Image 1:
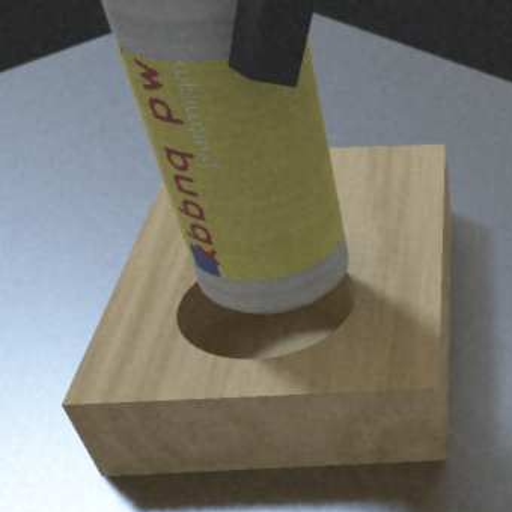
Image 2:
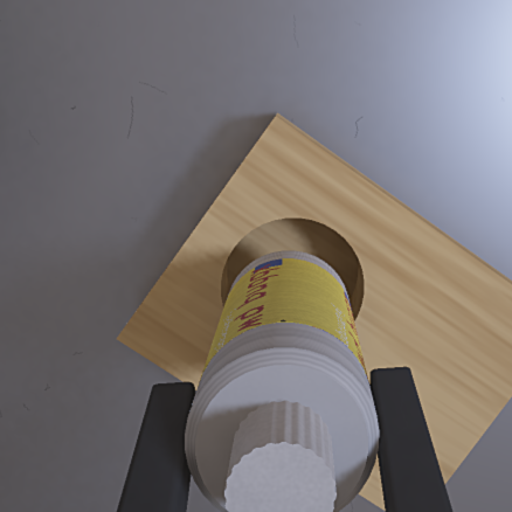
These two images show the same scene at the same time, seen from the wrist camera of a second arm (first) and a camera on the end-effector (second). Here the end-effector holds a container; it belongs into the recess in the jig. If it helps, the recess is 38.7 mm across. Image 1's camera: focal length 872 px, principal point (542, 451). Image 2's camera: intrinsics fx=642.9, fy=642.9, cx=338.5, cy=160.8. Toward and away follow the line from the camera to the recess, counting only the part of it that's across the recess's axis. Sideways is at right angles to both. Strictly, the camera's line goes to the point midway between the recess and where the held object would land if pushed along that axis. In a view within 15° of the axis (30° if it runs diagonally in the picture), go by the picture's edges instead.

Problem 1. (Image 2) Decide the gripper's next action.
Shift the container 3.2 mm towards the camera. Then slide it straight in.
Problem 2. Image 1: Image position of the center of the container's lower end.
(276, 274)
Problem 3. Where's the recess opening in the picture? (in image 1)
(267, 301)
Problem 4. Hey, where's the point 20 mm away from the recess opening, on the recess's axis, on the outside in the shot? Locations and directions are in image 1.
(244, 222)
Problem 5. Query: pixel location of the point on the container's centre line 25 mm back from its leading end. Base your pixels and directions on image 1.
(248, 167)
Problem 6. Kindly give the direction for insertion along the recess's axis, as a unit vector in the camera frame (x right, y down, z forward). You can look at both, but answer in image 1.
[0.00, 0.68, 0.73]
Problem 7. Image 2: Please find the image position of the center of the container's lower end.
(288, 307)
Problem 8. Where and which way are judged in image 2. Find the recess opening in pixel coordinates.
(293, 288)
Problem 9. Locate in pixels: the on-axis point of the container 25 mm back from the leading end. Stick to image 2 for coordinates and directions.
(286, 346)
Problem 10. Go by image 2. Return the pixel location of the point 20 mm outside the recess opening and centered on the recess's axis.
(293, 314)
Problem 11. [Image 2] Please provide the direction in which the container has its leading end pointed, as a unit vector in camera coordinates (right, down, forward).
[-0.06, -0.12, 0.99]
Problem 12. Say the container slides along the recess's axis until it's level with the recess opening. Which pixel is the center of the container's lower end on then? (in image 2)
(288, 299)
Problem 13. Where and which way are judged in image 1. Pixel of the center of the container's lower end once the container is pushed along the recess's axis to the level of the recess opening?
(283, 299)
